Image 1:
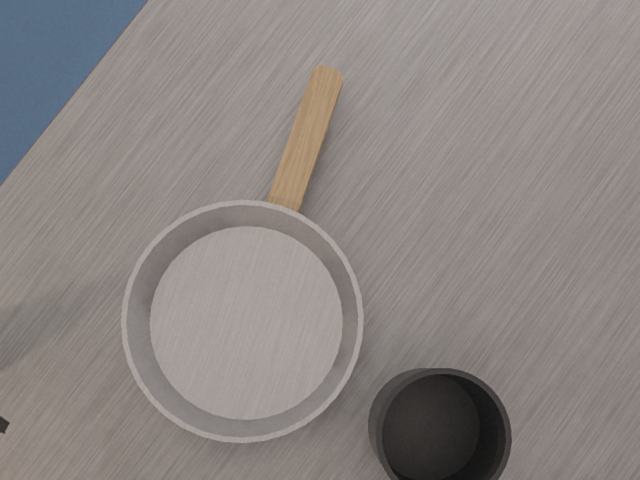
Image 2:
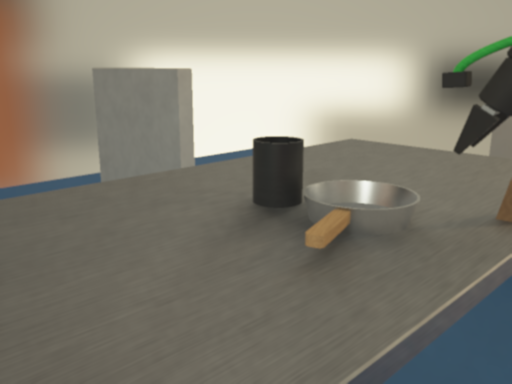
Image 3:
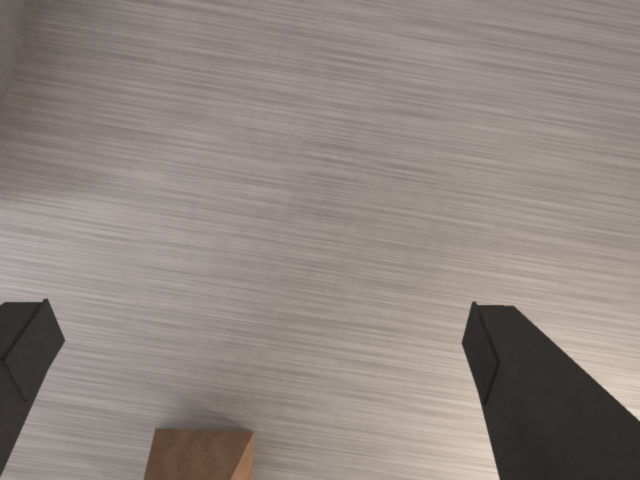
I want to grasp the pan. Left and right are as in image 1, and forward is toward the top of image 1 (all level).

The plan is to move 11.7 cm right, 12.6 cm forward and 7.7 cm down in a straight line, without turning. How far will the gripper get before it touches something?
About 15.1 cm
